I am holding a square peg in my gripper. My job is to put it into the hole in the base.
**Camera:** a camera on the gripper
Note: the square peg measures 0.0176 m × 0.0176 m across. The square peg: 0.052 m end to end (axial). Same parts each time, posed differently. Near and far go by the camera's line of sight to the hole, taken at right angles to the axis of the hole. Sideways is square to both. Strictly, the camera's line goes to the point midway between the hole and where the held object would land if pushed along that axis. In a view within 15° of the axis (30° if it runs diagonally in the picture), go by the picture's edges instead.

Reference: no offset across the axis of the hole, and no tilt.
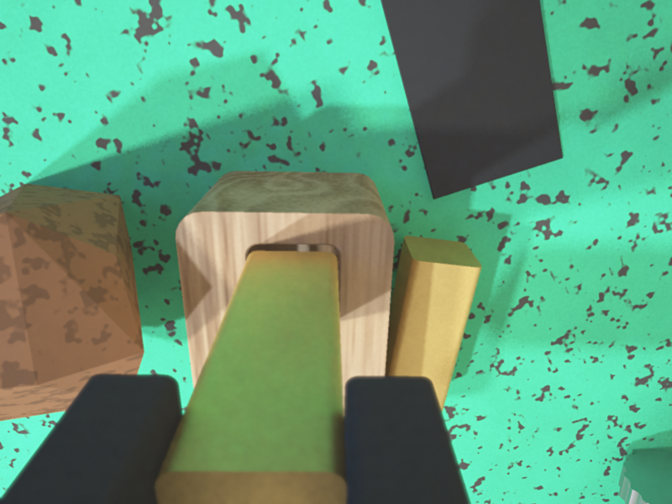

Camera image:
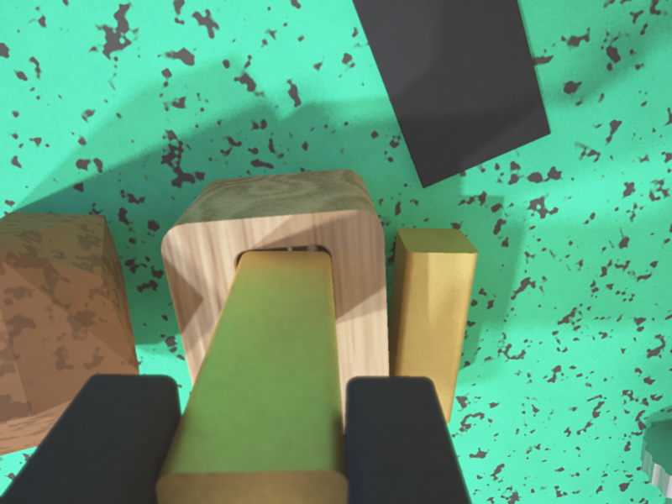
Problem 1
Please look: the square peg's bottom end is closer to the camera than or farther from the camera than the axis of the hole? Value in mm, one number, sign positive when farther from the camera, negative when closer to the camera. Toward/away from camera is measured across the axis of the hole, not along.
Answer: +0.1
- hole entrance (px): [286, 290]
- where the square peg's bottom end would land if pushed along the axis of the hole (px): [286, 291]
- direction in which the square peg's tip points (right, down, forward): [-0.04, -0.38, 0.92]
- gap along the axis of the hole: 0.2 mm

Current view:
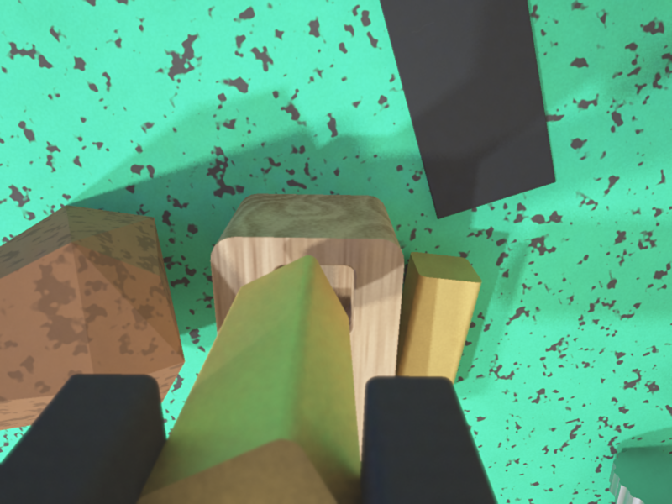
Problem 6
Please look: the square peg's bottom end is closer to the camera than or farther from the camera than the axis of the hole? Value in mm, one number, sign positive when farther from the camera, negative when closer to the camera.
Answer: -4.8
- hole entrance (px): [314, 302]
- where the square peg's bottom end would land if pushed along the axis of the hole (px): [297, 281]
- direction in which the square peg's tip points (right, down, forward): [-0.01, -0.31, 0.95]
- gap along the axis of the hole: 11.6 mm

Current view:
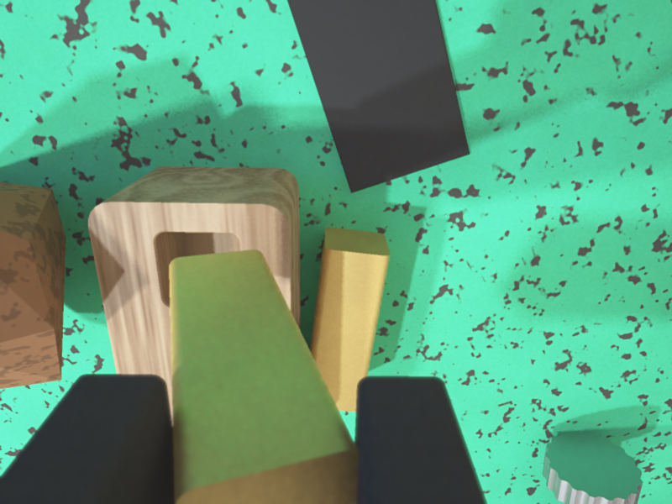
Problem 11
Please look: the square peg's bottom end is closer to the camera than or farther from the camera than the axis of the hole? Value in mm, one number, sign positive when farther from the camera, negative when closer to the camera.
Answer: -4.9
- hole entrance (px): [200, 271]
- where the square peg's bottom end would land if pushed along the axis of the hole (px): [233, 266]
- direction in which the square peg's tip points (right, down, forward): [-0.32, -0.37, 0.87]
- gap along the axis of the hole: 13.6 mm

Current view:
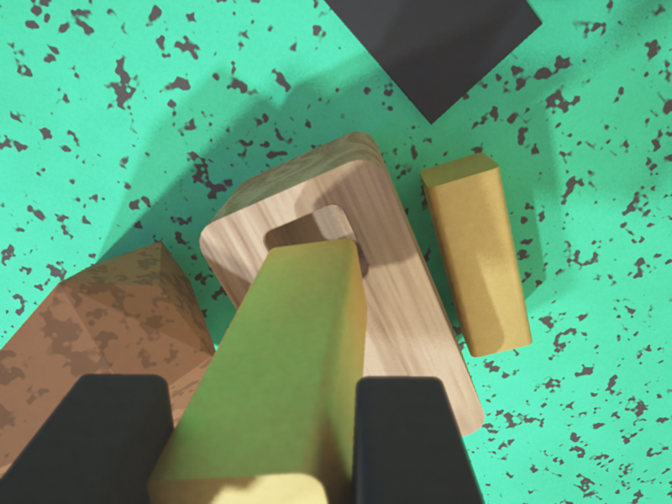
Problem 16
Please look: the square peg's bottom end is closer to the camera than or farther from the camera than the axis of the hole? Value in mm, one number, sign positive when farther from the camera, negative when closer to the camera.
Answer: +1.5
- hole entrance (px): [317, 255]
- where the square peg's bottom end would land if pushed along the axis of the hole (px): [321, 261]
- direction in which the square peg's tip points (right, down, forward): [0.10, -0.42, 0.90]
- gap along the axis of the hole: 10.0 mm

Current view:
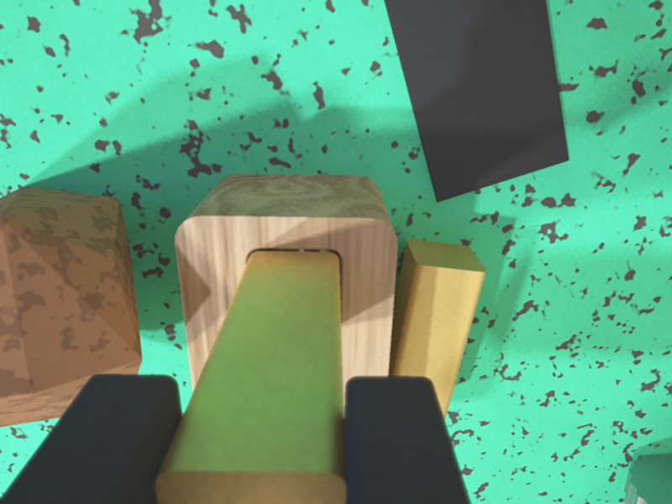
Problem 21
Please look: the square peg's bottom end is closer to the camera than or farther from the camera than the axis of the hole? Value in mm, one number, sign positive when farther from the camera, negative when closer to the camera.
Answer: -0.1
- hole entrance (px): [295, 292]
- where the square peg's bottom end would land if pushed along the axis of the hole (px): [294, 291]
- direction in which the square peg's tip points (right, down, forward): [-0.01, -0.38, 0.92]
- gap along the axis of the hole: 0.2 mm

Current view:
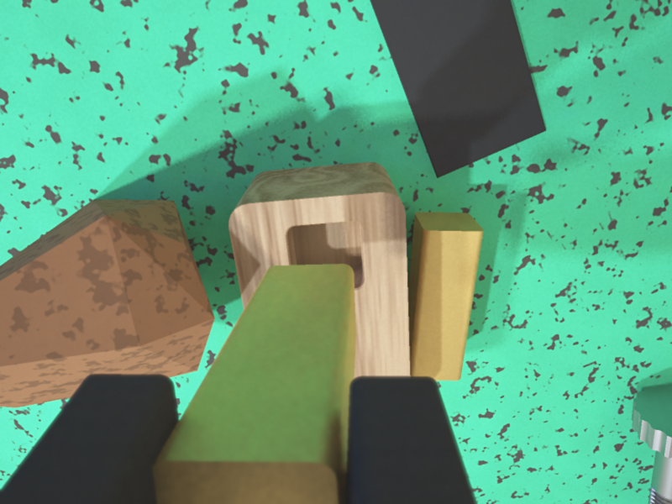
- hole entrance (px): [326, 258]
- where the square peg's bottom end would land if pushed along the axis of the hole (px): [315, 258]
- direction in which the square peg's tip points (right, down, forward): [0.07, -0.32, 0.95]
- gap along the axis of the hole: 24.1 mm

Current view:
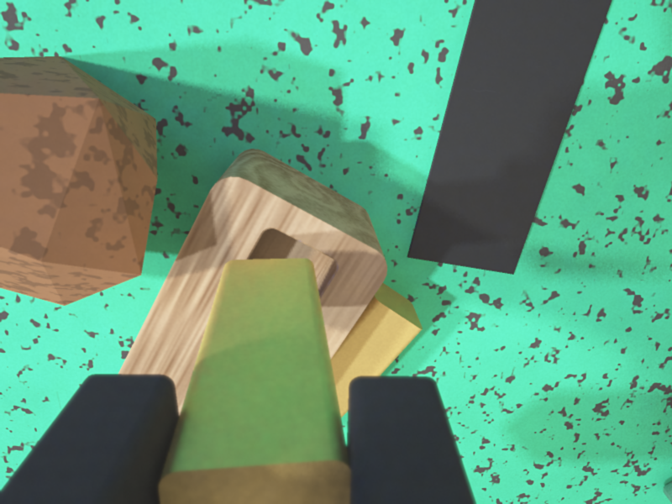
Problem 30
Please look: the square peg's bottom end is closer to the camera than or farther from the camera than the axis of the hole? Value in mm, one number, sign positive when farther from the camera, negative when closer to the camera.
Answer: -0.3
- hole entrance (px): [285, 277]
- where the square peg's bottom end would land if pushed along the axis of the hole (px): [274, 275]
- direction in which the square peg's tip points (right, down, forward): [-0.11, -0.34, 0.93]
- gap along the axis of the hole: 11.8 mm
